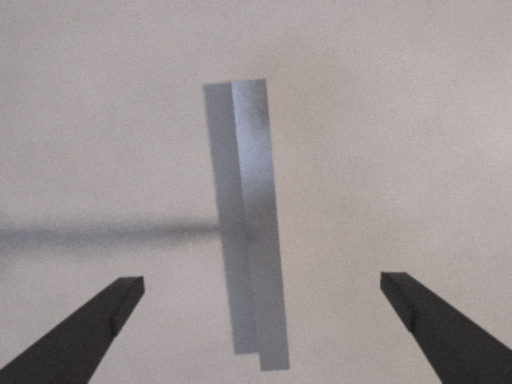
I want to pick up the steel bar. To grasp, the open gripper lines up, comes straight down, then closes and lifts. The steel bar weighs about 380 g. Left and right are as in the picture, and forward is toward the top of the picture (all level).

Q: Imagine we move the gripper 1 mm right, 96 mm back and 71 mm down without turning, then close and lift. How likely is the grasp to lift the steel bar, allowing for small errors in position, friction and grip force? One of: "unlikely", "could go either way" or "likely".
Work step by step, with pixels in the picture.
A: Open fingertips: (190, 373) and (334, 371)
Their height above the table: 4 mm
Way in: clear.
Between the pads: nothing. They close 8 mm to the side of it.
Answer: unlikely
